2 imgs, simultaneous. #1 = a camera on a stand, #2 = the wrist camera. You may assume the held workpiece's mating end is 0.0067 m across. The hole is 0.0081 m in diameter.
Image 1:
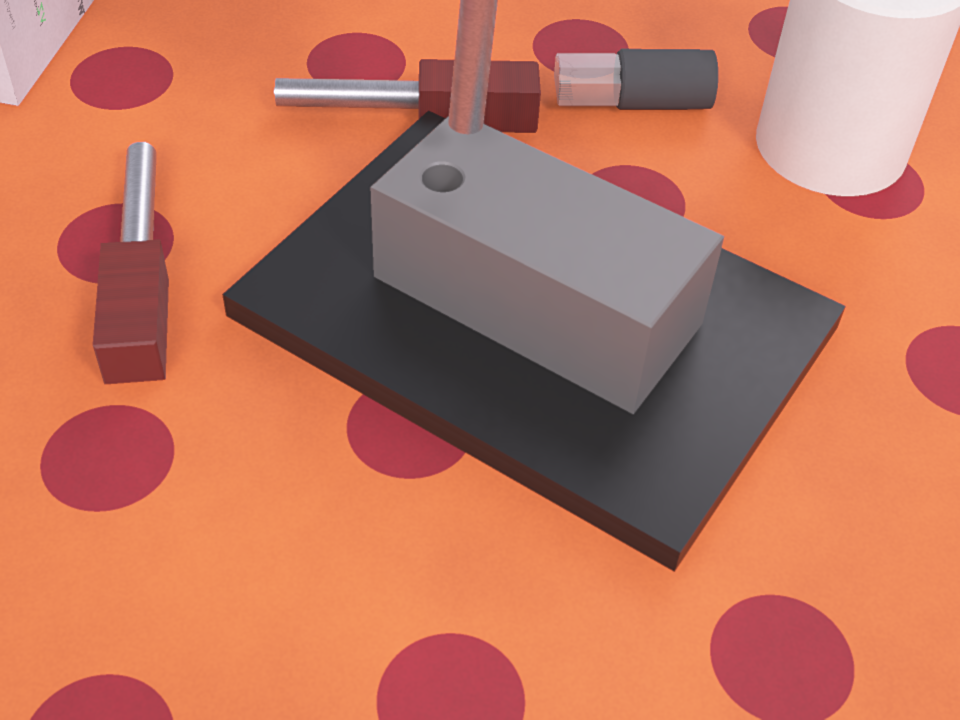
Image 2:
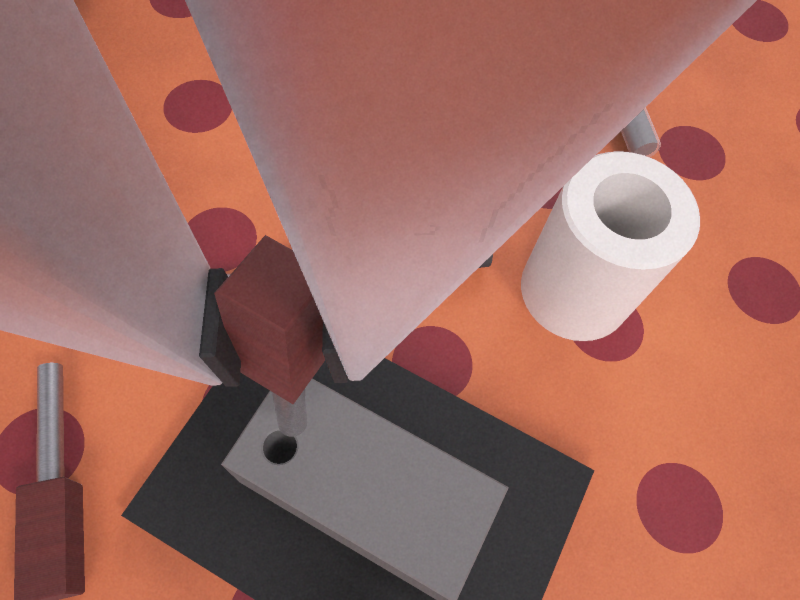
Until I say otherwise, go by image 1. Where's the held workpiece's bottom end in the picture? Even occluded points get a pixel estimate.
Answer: (465, 123)
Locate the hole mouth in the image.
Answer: (442, 176)
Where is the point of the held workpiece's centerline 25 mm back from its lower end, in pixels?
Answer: (478, 7)
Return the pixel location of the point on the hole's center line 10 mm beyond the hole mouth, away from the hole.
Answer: (443, 137)
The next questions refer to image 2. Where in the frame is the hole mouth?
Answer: (279, 446)
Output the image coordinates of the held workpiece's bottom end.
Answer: (292, 422)
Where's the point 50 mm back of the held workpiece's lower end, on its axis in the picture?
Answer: (279, 322)
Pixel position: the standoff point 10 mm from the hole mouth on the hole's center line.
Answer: (274, 436)
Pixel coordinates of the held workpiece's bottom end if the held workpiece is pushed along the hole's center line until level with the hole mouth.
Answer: (297, 433)
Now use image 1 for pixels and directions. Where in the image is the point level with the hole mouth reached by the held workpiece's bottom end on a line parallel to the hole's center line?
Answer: (464, 168)
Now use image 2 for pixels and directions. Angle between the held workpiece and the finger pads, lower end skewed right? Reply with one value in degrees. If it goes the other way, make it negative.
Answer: -7
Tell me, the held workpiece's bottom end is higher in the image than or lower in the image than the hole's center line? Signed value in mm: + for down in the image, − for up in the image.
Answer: -3.1
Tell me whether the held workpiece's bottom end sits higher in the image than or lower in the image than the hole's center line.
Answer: Higher
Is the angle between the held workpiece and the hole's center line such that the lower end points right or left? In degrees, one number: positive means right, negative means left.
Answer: -3
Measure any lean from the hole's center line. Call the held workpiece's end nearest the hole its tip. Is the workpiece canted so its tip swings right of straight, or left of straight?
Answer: Left
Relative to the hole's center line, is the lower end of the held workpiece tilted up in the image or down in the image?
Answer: Down
